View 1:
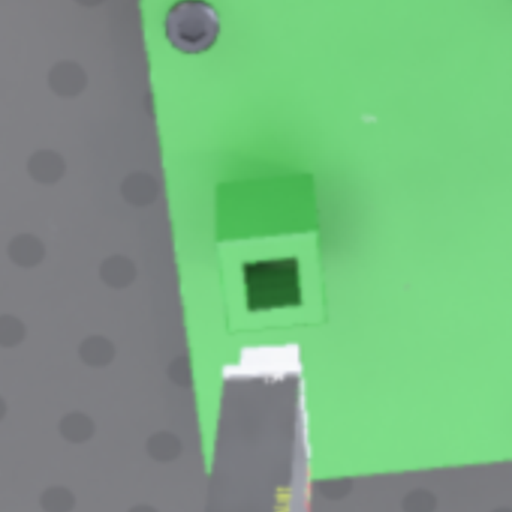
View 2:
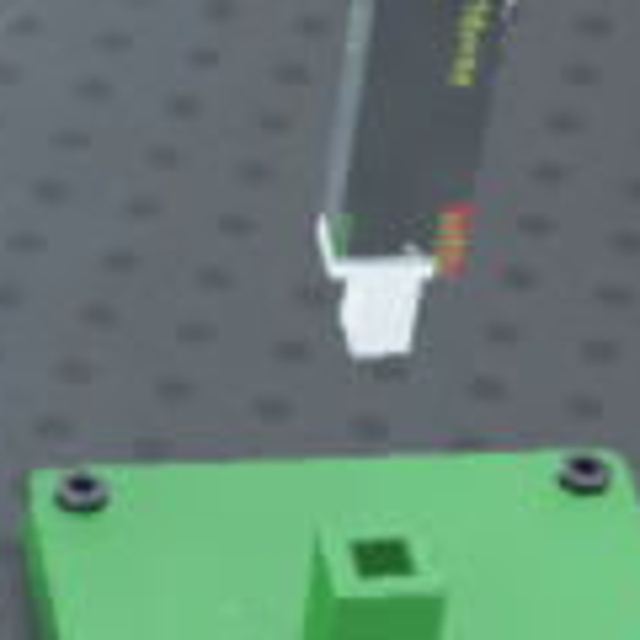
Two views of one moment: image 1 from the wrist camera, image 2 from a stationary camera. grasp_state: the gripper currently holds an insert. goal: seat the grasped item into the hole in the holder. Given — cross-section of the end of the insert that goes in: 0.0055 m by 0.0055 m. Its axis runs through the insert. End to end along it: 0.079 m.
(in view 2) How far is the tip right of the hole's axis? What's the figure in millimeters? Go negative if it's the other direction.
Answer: -4.0

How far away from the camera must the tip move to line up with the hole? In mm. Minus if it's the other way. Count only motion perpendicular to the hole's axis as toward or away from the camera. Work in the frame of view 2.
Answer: 1.2

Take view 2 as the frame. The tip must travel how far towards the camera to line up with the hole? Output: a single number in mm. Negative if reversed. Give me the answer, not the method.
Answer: -1.2

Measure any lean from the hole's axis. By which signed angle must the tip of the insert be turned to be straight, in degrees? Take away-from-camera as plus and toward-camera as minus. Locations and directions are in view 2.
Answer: -4°

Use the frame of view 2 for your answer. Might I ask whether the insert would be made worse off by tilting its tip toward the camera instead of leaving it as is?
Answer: No

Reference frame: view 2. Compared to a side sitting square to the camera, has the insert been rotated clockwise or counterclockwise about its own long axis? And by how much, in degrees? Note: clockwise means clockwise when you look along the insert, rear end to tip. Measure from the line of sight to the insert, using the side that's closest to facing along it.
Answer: Can't tell exactly from this view: somewhere between 9° clockwise and 29° counterclockwise. A closer look or another angle would help.

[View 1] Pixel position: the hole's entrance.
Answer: (272, 284)

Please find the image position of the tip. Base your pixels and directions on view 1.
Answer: (273, 370)

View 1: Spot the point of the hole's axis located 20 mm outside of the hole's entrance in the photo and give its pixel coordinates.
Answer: (276, 370)

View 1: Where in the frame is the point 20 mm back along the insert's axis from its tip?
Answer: (263, 475)

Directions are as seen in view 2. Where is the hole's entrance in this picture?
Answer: (382, 557)

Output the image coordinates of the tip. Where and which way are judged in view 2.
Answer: (374, 335)

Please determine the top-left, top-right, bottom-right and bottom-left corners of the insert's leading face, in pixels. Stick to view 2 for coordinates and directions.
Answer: (342, 318), (398, 317), (407, 353), (351, 355)

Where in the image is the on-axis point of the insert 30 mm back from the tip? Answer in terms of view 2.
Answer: (417, 84)

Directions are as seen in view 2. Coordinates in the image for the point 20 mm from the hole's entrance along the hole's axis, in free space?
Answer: (406, 398)

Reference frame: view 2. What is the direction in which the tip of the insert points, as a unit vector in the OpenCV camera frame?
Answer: [-0.04, 0.64, 0.77]

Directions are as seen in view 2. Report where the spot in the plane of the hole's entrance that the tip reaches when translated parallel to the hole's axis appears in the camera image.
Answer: (342, 559)

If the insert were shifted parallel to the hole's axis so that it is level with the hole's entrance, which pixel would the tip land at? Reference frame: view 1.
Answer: (267, 251)

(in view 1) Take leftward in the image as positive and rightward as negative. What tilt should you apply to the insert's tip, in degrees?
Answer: 4°

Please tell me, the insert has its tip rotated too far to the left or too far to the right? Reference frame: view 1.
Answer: Too far to the right.
